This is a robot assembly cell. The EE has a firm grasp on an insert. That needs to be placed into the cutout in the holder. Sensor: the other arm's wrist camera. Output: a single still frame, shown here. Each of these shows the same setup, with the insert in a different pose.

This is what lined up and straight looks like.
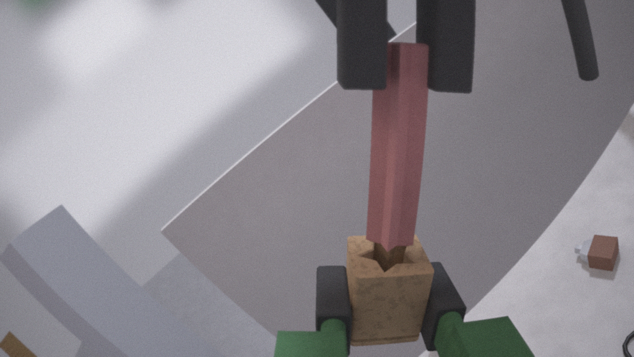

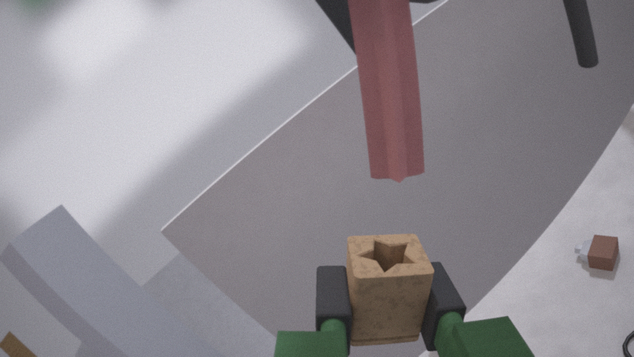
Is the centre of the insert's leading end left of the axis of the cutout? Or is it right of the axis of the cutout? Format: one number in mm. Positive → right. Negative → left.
0.3
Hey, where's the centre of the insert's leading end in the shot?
(397, 174)
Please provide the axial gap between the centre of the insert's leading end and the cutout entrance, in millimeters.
27.5

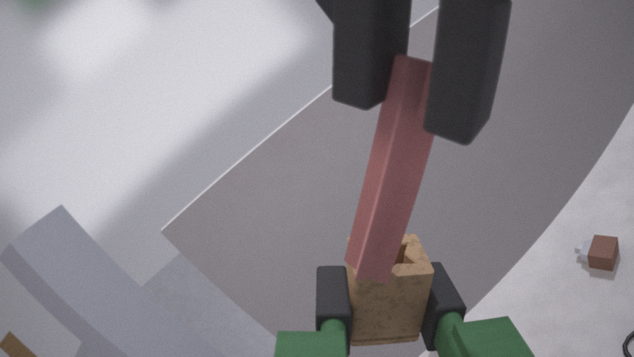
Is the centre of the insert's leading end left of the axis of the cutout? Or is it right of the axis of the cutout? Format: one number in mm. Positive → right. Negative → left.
-5.3
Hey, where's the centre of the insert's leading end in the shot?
(368, 270)
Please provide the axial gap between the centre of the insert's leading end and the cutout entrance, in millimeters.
2.0

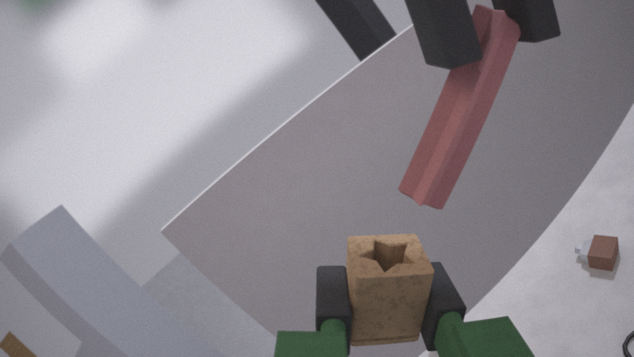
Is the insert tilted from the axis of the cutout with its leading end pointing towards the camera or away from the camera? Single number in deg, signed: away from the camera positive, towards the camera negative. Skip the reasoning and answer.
-6.6
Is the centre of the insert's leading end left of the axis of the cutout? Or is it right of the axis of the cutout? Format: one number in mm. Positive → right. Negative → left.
7.2
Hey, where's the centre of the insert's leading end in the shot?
(419, 199)
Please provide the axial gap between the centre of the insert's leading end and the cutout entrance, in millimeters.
18.6

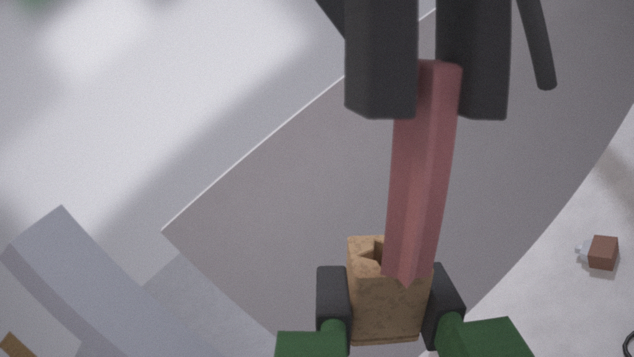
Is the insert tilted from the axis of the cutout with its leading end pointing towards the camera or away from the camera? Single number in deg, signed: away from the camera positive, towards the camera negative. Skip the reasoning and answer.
4.3
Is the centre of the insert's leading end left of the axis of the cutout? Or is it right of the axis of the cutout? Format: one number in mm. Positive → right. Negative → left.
5.5
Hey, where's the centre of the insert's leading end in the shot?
(404, 272)
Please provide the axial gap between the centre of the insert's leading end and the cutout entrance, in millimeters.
1.2

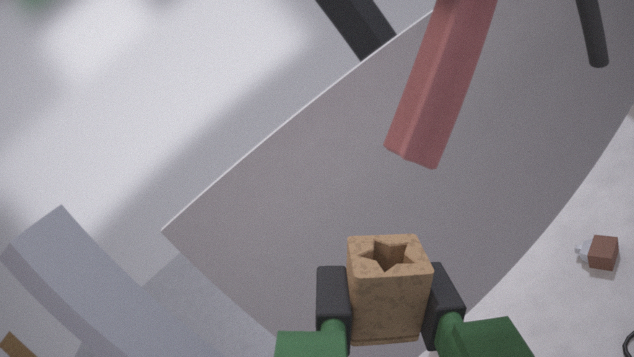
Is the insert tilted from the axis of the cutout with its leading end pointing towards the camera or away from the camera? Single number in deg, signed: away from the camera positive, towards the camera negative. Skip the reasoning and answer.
-11.1
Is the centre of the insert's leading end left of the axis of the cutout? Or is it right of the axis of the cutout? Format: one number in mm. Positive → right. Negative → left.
3.4
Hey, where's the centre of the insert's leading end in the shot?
(410, 159)
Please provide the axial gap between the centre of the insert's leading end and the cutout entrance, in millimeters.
34.2

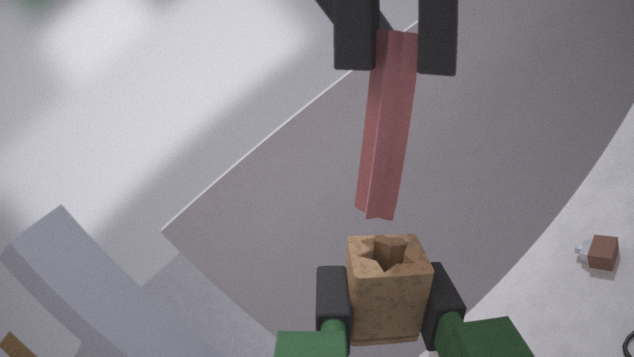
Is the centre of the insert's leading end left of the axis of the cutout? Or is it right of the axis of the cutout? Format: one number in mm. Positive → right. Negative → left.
-5.1
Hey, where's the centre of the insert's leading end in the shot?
(376, 212)
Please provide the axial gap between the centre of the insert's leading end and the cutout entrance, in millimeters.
8.3

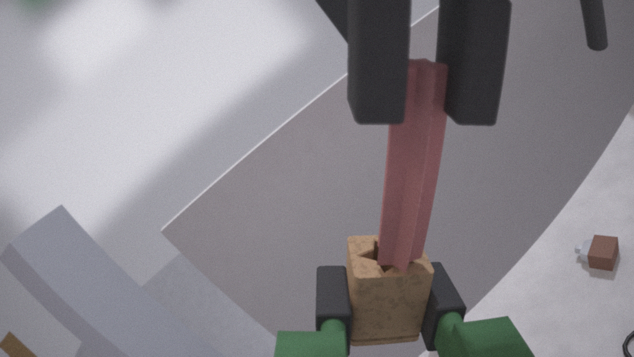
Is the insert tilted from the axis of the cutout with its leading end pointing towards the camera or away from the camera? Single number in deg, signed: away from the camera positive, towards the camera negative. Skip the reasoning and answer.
8.0
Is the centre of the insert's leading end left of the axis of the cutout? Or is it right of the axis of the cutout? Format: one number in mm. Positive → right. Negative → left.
2.7
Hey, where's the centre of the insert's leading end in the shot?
(396, 258)
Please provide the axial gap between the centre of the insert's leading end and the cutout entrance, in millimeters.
1.2
